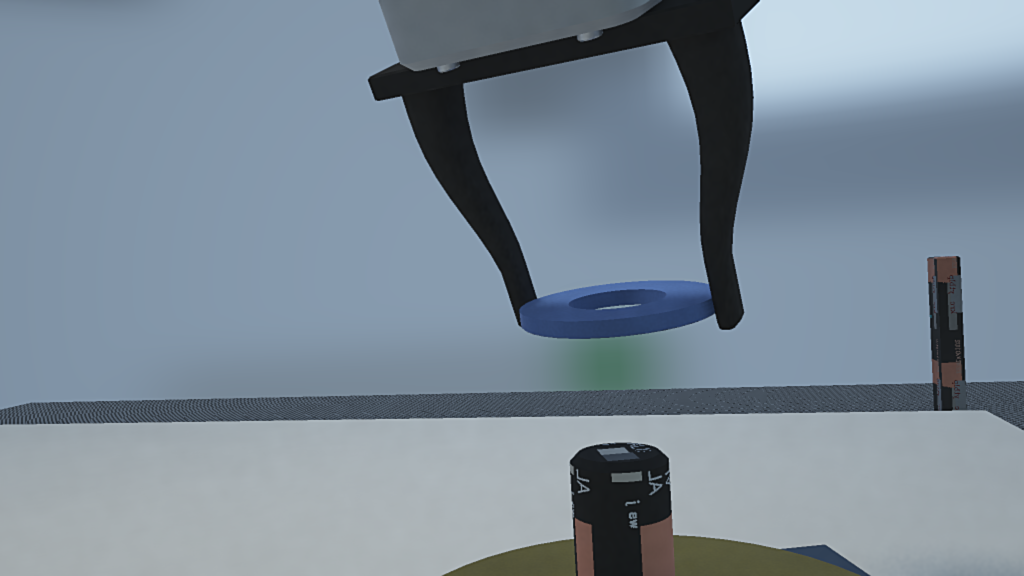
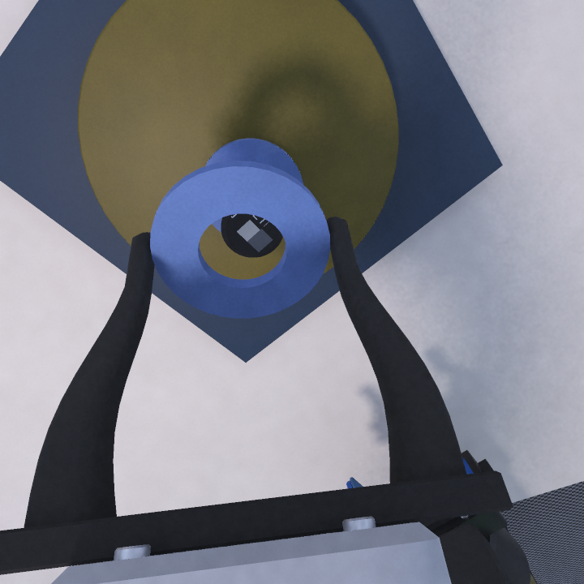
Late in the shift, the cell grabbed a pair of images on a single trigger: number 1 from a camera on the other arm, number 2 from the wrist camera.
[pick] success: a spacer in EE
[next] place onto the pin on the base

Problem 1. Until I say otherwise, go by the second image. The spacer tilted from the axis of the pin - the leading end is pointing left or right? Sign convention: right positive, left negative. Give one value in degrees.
-1

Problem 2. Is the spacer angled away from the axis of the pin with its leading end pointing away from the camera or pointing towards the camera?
towards

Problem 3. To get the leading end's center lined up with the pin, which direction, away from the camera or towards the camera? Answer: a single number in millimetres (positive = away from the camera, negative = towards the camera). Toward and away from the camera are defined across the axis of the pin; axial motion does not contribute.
8.7
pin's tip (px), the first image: (618, 451)
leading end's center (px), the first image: (618, 314)
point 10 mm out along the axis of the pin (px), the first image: (616, 410)
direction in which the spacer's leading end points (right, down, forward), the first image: [0.12, 0.98, 0.15]
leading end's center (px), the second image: (242, 245)
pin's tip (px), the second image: (252, 231)
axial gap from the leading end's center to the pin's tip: 32.5 mm
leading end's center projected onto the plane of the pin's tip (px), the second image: (244, 208)
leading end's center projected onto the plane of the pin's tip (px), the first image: (625, 443)

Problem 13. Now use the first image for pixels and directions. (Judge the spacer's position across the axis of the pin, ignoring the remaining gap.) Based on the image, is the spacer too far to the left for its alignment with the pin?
No

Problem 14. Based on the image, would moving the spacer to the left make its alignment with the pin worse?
No
